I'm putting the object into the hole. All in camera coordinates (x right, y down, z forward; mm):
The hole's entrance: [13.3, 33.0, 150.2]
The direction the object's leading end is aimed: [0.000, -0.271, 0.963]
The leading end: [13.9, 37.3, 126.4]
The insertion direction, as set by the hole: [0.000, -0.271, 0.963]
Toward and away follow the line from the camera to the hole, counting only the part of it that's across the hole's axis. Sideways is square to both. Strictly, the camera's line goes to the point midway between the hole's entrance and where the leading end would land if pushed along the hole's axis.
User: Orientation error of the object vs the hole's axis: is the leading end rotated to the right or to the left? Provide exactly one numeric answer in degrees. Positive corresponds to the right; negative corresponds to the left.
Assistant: 0
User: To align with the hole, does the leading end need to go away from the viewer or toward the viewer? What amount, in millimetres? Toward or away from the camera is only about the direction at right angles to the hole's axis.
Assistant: 2.1 mm away
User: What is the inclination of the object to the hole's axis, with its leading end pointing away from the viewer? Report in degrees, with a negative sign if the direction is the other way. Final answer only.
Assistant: 0
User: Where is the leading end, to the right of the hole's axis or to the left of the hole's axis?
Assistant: right
